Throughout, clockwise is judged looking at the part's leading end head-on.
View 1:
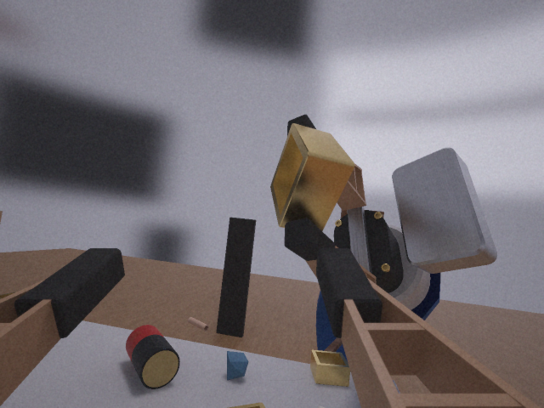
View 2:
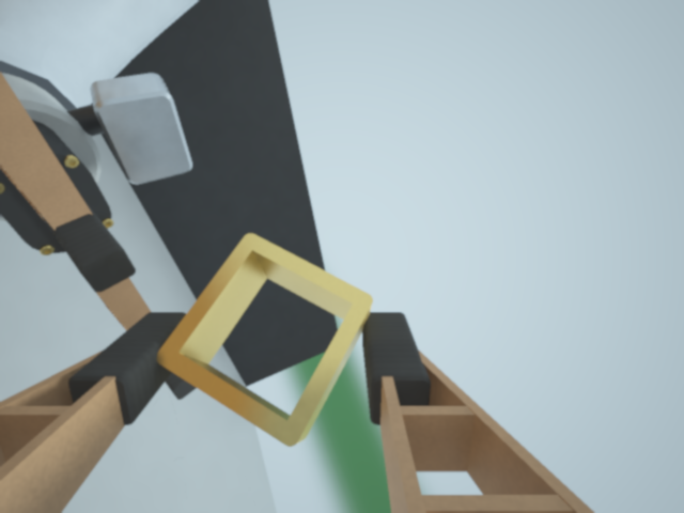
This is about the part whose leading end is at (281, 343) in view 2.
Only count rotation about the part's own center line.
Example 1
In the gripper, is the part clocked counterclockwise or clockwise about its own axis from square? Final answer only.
counterclockwise
